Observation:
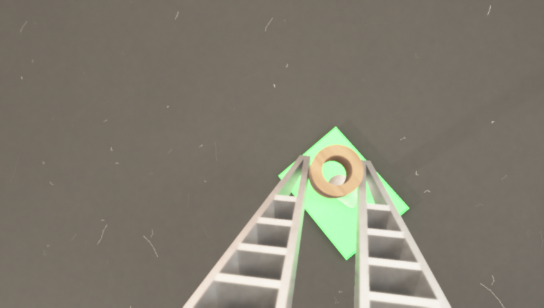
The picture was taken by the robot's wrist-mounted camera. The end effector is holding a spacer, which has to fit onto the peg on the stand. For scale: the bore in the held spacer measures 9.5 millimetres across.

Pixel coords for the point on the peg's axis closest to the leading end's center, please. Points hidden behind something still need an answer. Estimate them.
[337, 184]
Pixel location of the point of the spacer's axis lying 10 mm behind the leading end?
[335, 171]
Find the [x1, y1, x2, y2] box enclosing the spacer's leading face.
[308, 151, 355, 198]
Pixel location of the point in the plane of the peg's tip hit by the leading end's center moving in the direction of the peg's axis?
[334, 176]
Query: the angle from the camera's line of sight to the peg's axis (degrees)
9.0
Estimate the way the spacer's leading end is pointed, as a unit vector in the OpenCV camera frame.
[0.01, 0.16, 0.99]
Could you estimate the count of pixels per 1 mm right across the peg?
2.8
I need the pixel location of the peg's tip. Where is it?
[339, 186]
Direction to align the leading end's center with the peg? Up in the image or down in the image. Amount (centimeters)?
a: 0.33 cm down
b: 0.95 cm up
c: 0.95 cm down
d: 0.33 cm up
a
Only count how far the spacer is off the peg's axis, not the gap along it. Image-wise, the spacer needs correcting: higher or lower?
Lower
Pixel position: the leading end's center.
[332, 174]
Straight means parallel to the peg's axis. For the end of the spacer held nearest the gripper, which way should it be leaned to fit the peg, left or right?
left
